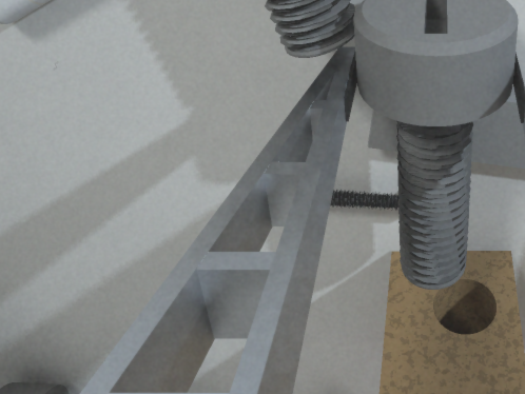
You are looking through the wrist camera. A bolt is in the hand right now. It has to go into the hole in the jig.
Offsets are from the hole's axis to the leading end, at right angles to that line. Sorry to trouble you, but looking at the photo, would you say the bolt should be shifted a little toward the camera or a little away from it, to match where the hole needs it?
away
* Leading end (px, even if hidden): x=433, y=263
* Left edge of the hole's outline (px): x=433, y=304
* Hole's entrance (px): x=464, y=305
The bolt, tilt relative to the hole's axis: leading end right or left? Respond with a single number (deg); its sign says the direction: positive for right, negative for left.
-0.7
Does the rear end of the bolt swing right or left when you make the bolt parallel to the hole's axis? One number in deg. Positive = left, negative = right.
0.7
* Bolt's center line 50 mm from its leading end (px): x=434, y=127
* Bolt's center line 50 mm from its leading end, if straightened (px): x=432, y=127
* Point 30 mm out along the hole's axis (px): x=467, y=237
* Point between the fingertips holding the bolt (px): x=435, y=59
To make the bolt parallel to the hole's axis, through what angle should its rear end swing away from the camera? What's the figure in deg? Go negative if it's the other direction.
-0.1
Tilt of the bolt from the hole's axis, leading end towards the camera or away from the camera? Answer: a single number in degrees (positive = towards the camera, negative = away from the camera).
0.1
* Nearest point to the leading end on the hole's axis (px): x=466, y=255
